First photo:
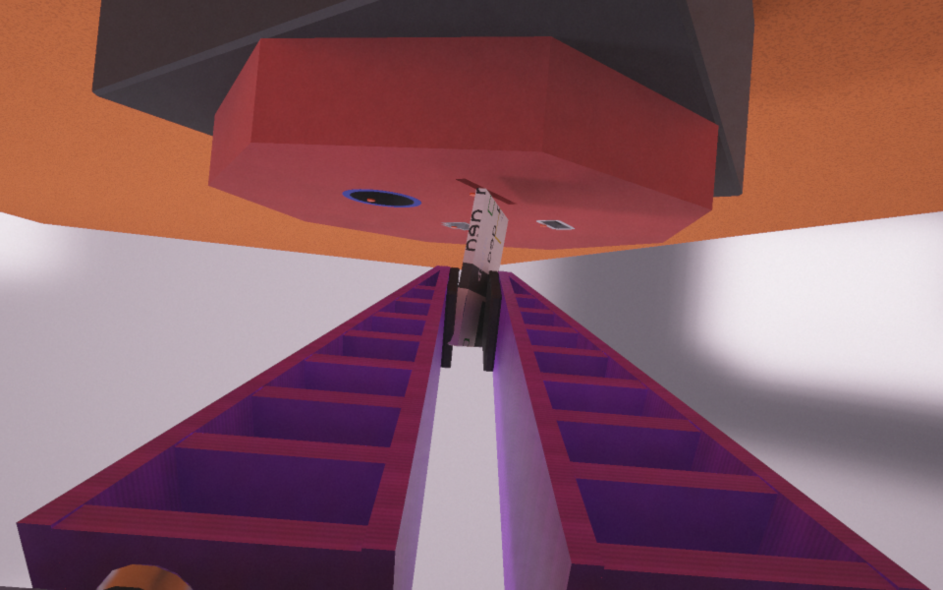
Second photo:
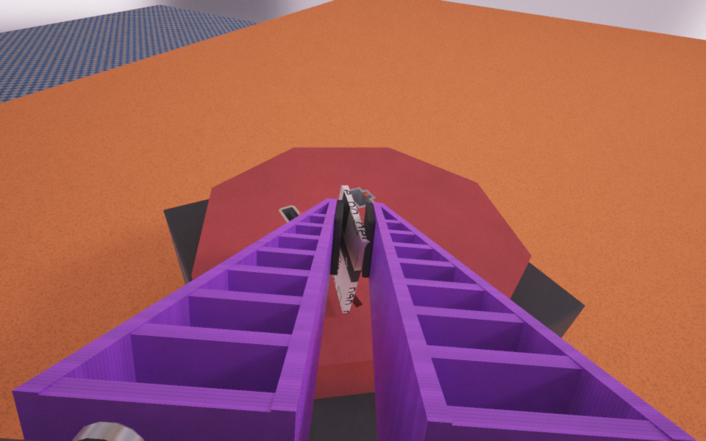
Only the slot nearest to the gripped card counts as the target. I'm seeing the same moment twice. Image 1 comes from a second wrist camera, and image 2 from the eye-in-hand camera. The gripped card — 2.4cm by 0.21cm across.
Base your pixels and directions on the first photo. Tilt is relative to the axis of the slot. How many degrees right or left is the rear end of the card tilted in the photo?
5° left.

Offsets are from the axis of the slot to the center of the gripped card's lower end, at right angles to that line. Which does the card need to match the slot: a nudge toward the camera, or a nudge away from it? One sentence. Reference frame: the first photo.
It needs a nudge away from the camera.

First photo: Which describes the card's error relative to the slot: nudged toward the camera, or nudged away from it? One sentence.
It's nudged toward the camera.

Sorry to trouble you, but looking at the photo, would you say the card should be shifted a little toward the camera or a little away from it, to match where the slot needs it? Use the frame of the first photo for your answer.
away

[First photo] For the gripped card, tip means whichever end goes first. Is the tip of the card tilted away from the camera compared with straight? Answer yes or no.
yes

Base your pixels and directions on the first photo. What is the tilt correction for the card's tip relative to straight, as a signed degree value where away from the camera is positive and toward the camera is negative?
-3°

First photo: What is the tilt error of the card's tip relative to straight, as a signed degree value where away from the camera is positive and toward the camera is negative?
+3°

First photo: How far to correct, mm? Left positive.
1.4 mm

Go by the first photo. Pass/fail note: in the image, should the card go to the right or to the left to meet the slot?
To the left

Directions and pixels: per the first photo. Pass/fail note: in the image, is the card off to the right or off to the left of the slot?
Off to the right
